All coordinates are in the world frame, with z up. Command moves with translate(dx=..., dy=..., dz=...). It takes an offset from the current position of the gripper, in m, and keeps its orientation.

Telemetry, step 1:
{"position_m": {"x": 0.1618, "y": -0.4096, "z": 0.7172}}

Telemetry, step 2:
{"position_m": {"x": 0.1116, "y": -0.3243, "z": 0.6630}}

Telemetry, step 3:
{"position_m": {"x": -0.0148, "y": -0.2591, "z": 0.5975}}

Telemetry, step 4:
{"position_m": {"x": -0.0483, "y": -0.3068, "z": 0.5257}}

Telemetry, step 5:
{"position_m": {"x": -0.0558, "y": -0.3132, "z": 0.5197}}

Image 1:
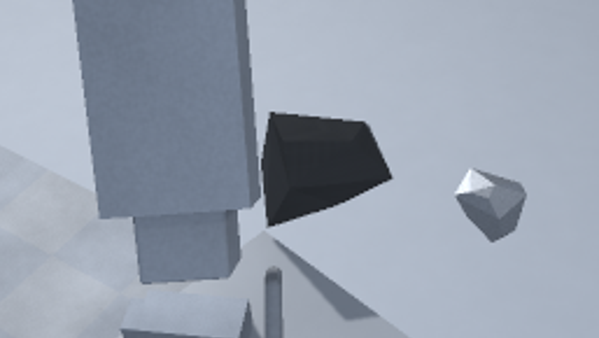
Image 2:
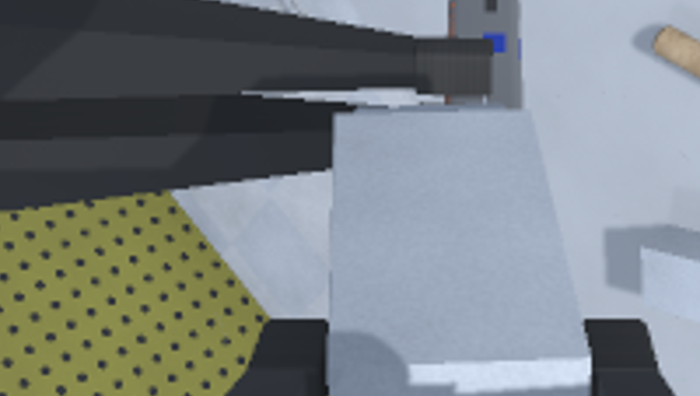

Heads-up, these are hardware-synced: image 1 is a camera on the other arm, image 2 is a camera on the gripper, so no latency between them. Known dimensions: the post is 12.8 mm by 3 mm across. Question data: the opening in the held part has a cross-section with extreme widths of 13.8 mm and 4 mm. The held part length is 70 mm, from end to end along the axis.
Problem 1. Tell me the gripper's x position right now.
-0.0558
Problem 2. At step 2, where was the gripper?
{"x": 0.1116, "y": -0.3243, "z": 0.6630}
